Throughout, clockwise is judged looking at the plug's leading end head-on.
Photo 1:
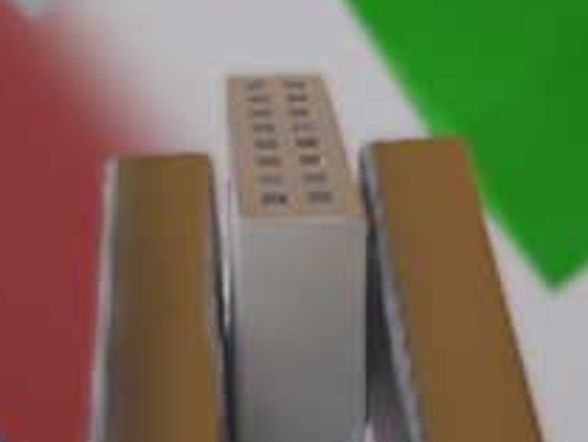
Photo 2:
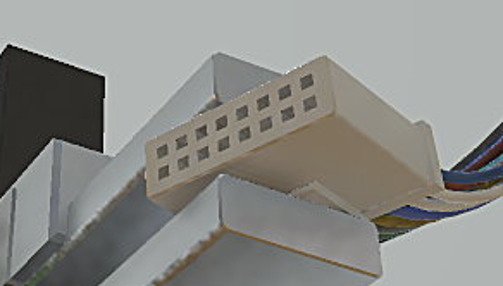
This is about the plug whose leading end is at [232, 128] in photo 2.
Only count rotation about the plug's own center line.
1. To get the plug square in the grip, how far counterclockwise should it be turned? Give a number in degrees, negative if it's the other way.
-1

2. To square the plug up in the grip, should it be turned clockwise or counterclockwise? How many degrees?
clockwise, 1°

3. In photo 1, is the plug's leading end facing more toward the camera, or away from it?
toward
